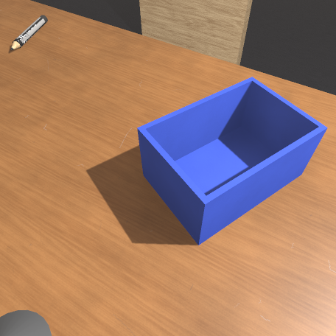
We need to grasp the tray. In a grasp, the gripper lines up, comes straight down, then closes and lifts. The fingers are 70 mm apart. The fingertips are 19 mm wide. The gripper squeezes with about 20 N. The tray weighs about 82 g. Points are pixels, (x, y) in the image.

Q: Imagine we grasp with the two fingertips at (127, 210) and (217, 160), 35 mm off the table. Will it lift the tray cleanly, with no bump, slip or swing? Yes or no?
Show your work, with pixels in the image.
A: Way in: clear.
The fingers overlap it by 18 mm from their tips.
Width at the pads: 3 mm
Once gripped, the pads press on it head-on.
Weight: about 82 g
Center of mass: (226, 158), 52 mm horizontally from the middle of where it's gripped
The pads can hold that.
Answer: Yes
